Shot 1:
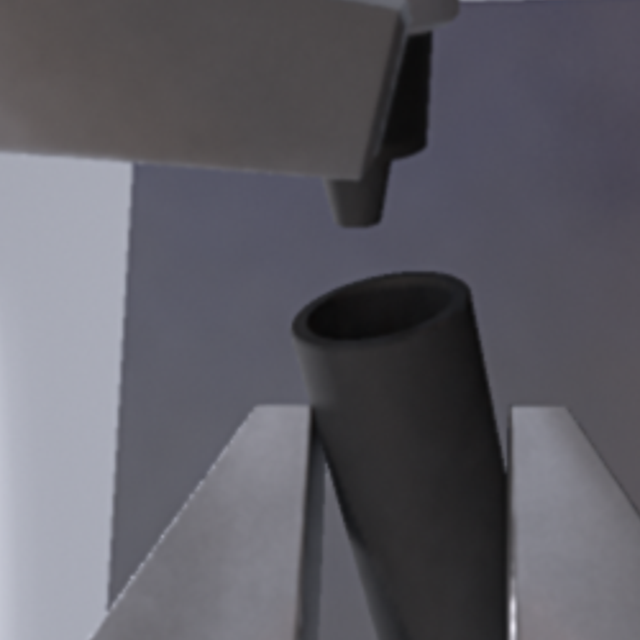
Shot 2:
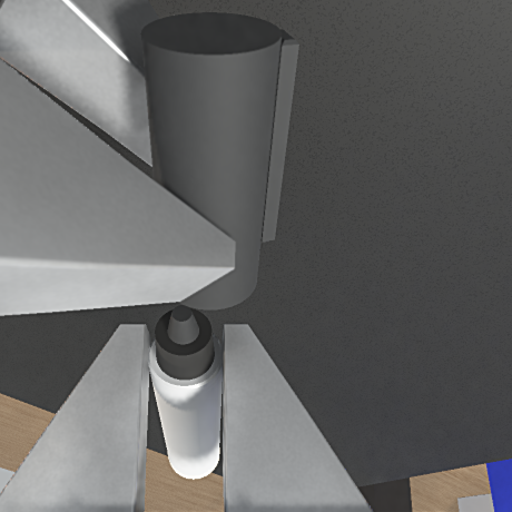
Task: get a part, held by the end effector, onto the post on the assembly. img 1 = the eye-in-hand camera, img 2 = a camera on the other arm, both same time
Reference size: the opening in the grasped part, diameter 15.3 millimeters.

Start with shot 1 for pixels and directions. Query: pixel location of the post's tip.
[357, 220]
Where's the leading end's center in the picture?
[379, 306]
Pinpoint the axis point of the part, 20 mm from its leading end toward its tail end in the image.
[419, 473]
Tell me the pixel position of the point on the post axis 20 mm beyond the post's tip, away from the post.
[367, 412]
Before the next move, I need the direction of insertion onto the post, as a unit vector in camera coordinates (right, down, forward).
[0.00, -0.88, -0.47]
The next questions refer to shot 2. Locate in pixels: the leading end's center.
[209, 277]
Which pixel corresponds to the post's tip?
[181, 313]
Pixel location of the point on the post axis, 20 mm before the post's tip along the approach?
[176, 250]
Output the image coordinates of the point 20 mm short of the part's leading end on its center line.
[210, 187]
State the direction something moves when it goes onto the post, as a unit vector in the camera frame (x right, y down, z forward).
[0.00, 0.56, 0.83]
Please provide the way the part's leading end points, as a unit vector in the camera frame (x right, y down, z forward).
[-0.01, 0.70, 0.72]
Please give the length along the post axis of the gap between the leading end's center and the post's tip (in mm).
11.1
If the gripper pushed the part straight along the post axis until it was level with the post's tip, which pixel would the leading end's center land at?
[209, 310]
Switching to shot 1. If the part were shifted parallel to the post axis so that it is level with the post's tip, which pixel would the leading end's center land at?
[375, 200]
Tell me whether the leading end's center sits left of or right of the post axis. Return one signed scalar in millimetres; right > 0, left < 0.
1.7
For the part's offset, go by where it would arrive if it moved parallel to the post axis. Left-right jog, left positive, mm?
1.7 mm
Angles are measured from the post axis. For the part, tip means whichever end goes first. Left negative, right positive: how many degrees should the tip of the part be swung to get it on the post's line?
10°
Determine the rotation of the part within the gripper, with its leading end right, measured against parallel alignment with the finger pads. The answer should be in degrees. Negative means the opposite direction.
-10
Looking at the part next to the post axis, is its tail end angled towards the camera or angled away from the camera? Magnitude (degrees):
1 degree towards
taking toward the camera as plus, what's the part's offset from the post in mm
-5.8 mm
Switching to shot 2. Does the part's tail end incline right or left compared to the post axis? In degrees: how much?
1 degree right
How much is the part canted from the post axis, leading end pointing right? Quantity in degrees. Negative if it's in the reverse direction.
-1
